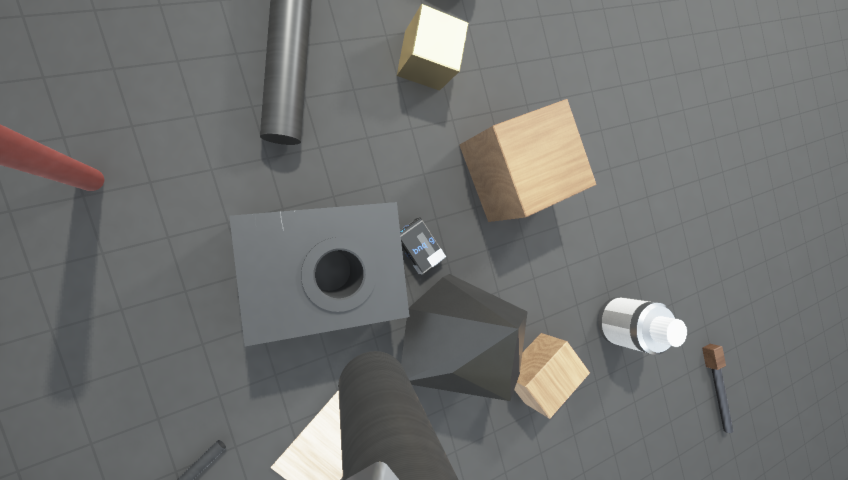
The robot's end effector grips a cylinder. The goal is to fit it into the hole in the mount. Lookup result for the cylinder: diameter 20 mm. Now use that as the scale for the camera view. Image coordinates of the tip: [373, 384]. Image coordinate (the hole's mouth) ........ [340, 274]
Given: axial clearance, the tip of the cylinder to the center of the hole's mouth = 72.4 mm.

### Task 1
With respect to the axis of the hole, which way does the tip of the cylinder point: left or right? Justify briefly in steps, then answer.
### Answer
Tip at [373, 384]
30 mm back along its center line: [386, 436]
If it were straight, that would be at [402, 425]
The difference has a component of 15.7 px left
At about 4.36 px/mm, that's 15.7 / 4.36 = 3.6 mm
Its rear end leans asin(3.6 / 30) = 7° that way, so its tip points right
So: Right
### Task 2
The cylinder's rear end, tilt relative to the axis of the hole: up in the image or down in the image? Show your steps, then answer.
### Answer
Tip at [373, 384]
30 mm back along its center line: [386, 436]
If it were straight, that would be at [402, 425]
The difference has a component of 9.4 px down in the image
At about 4.51 px/mm, that's 9.4 / 4.51 = 2.1 mm
Its rear end leans asin(2.1 / 30) = 4° that way, so its tip points up in the image
So: Down
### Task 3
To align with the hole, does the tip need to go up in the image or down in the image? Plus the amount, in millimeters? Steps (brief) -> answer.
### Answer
Tip at [373, 384], hole at [340, 274]
Gap along the axis ≈ 72.4 mm
Pushed straight in, it lands at [337, 336]
Its miss has a component of 61.8 px down in the image
Scale that way ≈ 2.2 px/mm
Offset = 61.8 / 2.2 = 28.1 mm
So: 28.1 mm up
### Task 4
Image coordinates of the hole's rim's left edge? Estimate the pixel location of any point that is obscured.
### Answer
[315, 274]
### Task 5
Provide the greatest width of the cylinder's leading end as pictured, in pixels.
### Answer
70
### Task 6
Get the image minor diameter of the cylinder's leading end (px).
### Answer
64
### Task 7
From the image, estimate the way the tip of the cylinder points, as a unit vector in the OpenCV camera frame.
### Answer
[-0.22, -0.05, 0.97]
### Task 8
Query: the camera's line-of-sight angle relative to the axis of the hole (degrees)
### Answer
9
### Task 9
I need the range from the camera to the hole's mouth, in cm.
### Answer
19.6 cm
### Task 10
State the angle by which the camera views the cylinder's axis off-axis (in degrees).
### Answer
22
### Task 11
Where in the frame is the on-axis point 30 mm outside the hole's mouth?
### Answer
[351, 278]
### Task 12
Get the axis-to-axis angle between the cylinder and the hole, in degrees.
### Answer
8
